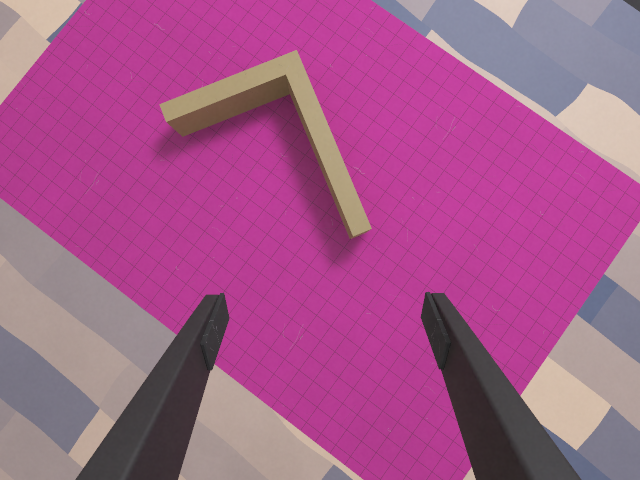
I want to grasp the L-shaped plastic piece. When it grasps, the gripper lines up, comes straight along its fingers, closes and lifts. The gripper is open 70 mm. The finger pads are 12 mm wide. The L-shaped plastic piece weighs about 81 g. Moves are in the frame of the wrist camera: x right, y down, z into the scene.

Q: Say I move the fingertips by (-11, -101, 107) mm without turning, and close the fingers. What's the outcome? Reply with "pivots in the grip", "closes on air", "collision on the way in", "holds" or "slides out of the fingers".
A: closes on air

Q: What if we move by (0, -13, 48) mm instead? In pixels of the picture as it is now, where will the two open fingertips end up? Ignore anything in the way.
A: (254, 260) and (393, 259)

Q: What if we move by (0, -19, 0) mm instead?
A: (227, 251) and (422, 249)

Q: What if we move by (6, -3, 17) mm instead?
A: (252, 291) and (424, 289)

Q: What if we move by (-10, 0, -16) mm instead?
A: (179, 315) and (404, 314)

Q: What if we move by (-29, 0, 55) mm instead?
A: (201, 284) and (335, 284)

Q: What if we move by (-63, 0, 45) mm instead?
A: (125, 287) and (266, 286)

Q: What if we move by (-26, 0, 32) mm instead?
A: (190, 291) and (344, 290)

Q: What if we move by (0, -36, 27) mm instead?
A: (244, 211) and (403, 209)
